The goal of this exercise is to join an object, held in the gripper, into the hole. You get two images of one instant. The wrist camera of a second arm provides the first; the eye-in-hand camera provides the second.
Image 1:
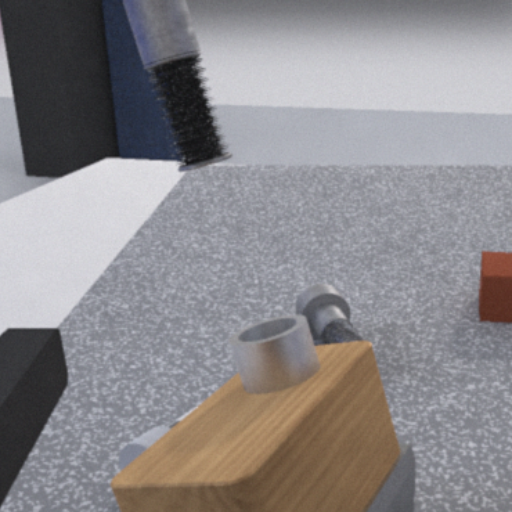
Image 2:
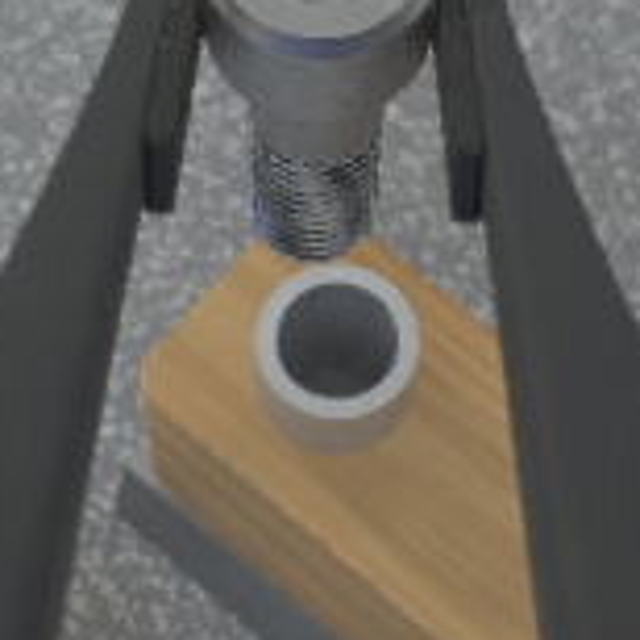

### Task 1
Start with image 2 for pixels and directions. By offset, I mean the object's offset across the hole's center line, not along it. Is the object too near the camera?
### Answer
Yes
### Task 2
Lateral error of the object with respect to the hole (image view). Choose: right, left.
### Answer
Left
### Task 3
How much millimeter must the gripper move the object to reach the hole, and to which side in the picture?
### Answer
2.5 mm to the right
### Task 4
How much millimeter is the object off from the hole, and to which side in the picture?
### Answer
2.5 mm to the left
